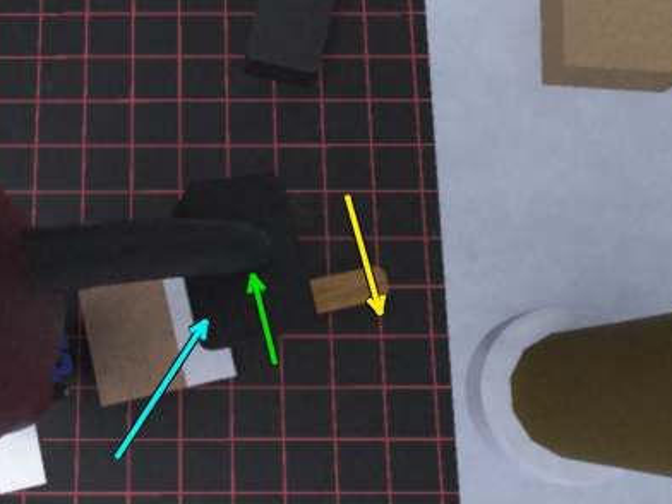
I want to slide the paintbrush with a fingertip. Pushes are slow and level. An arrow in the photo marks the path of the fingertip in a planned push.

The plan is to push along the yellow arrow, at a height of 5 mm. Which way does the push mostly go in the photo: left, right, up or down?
down

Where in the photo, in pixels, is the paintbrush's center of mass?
(204, 322)

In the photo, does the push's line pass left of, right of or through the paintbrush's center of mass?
Right of it

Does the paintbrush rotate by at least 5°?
Yes.
